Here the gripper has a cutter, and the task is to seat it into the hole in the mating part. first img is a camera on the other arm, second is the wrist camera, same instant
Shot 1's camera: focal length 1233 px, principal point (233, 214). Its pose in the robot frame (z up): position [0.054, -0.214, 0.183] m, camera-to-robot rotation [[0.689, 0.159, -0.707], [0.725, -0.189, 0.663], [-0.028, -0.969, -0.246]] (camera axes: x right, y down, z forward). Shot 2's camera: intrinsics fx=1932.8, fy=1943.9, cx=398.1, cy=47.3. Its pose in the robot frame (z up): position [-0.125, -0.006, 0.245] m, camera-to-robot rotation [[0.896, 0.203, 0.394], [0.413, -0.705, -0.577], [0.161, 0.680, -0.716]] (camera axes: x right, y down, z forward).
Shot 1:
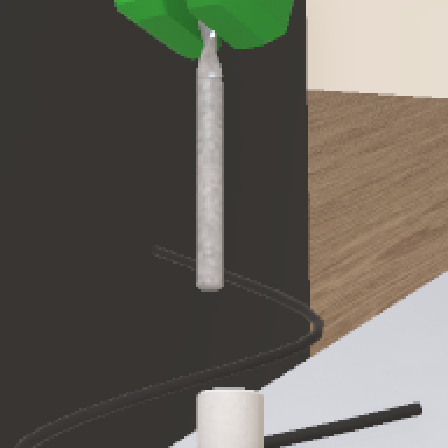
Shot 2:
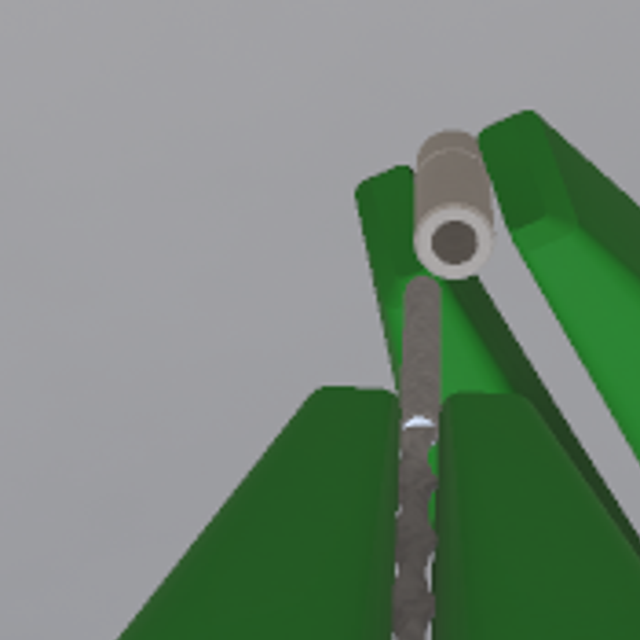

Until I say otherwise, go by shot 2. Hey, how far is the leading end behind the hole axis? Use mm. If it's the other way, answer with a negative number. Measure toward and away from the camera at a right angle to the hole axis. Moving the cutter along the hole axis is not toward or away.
-0.3
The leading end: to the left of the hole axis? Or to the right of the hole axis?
left
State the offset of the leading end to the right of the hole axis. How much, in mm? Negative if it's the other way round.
-2.9
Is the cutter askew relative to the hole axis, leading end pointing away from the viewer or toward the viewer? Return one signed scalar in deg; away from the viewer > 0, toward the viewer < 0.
-0.7
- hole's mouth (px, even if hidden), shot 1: (230, 392)
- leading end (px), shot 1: (209, 288)
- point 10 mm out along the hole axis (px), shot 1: (230, 308)
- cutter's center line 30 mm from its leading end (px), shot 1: (209, 57)
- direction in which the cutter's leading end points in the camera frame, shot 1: [0.00, 0.96, -0.26]
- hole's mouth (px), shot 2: (454, 242)
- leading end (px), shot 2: (423, 291)
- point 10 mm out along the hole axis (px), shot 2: (455, 282)
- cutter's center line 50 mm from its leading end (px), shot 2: (414, 602)
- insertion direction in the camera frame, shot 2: [0.02, -0.26, 0.97]
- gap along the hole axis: 12.7 mm
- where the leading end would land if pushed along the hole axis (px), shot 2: (423, 240)
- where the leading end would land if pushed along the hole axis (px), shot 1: (208, 394)
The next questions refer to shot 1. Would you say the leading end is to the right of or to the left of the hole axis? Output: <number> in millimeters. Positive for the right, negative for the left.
-2.5
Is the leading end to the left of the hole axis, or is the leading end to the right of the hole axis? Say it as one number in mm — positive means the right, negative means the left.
-2.5
